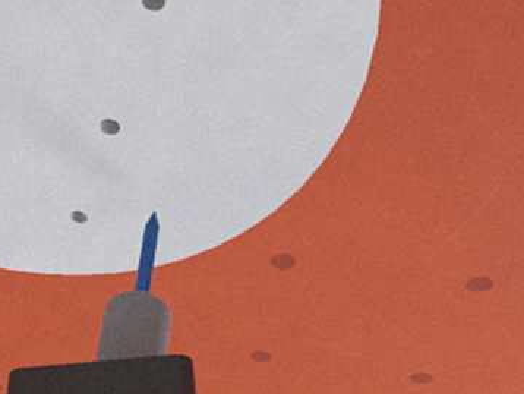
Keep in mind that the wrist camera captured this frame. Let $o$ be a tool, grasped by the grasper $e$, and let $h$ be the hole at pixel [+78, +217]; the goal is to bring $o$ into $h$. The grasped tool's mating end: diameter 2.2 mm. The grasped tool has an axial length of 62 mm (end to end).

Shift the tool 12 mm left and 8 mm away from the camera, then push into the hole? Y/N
No. Swing the tool's tail end 6° away from the camera, pivoting on its leading end. Then make that move, and guide it straight in.
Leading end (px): (154, 212)
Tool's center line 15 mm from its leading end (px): (143, 283)
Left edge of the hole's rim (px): (70, 215)
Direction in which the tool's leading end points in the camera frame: [0.15, -0.76, 0.63]
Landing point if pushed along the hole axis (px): (156, 201)
